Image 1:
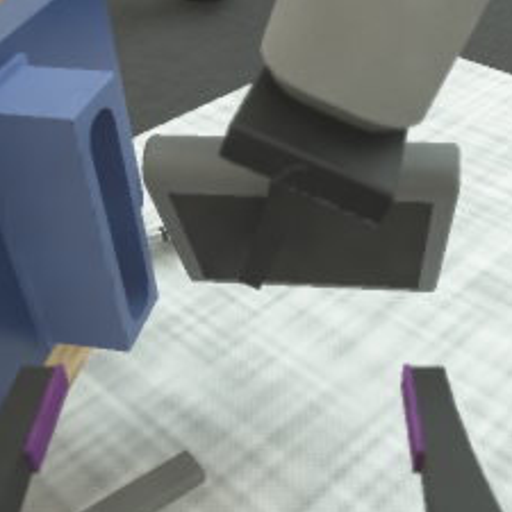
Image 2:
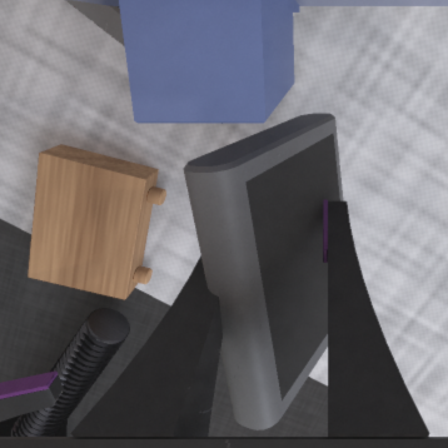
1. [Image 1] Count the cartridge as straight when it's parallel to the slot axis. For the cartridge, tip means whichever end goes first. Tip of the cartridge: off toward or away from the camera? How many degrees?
Toward, 5°
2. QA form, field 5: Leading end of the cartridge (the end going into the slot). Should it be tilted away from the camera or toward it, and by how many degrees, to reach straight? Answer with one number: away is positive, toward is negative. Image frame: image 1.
5°
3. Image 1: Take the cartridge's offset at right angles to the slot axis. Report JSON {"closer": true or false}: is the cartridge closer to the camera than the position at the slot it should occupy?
{"closer": false}
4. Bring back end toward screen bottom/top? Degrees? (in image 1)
Toward screen bottom, 3°
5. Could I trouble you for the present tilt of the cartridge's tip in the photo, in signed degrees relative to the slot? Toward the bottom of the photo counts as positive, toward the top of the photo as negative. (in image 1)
+3°
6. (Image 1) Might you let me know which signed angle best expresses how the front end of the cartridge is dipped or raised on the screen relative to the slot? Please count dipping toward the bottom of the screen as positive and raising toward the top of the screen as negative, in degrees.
+3°
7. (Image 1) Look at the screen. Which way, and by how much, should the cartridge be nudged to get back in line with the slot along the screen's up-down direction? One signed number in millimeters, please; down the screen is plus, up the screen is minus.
+2.8 mm
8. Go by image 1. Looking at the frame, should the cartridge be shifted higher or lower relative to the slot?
Lower
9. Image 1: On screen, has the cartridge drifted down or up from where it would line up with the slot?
Up
